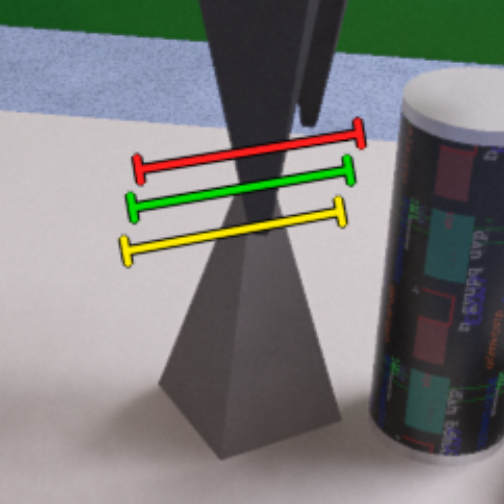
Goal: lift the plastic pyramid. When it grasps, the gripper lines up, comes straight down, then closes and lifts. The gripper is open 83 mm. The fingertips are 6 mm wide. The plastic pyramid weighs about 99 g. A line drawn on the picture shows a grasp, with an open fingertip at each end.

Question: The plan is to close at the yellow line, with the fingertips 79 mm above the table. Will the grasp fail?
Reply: No
